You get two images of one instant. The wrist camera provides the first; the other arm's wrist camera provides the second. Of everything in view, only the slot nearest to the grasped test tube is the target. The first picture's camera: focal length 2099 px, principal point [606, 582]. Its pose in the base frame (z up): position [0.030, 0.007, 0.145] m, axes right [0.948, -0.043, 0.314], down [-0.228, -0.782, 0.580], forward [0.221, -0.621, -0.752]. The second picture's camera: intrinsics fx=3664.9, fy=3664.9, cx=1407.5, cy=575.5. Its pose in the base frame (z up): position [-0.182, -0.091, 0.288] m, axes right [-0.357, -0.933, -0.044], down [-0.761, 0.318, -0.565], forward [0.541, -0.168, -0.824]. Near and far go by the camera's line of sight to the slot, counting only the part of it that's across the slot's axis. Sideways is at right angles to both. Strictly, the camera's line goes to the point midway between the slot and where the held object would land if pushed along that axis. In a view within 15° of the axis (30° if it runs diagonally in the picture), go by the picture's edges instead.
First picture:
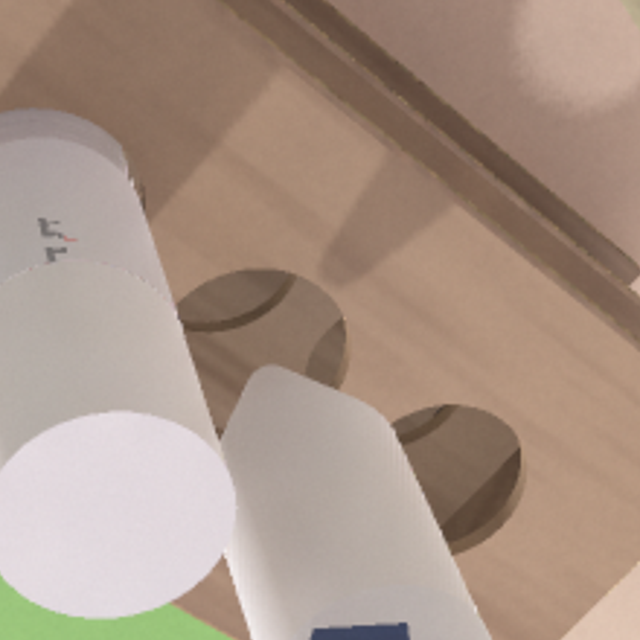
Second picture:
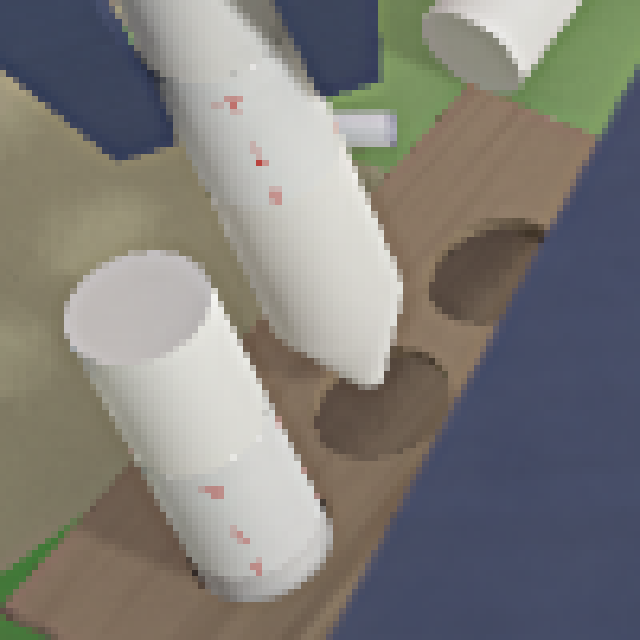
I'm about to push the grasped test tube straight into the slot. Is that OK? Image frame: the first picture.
Yes. It's lined up and straight, so push it straight in.
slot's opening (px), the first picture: [253, 357]
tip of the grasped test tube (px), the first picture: [270, 385]
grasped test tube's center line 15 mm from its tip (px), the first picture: [322, 518]
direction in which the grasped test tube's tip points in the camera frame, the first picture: [-0.32, -0.58, 0.75]
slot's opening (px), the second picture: [380, 402]
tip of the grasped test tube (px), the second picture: [368, 374]
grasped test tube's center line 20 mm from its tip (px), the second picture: [303, 229]
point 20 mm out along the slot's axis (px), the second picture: [316, 261]
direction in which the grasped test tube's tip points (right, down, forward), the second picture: [0.04, 0.57, 0.82]
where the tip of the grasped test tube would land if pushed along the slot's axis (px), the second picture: [379, 399]
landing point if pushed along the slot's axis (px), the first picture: [259, 356]
